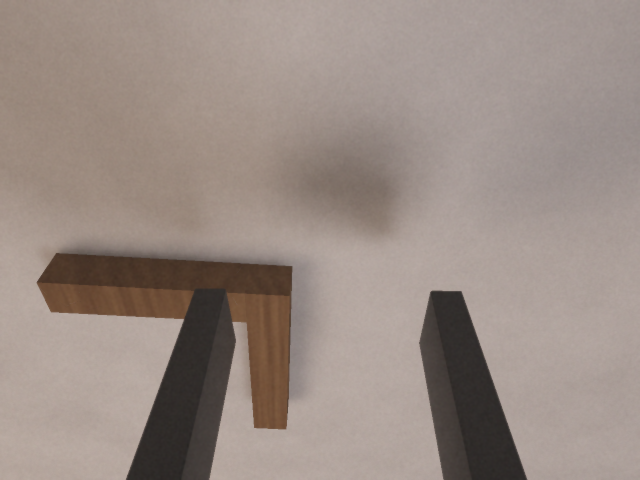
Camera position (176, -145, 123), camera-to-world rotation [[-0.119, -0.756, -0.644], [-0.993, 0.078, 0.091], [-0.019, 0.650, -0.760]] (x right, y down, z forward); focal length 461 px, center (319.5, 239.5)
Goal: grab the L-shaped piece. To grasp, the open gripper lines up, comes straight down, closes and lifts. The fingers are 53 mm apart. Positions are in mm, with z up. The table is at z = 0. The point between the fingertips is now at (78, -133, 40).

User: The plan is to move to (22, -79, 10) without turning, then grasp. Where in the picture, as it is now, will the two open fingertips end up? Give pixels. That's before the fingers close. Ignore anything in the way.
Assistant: (148, 355) and (275, 357)

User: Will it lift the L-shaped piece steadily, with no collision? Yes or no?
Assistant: No
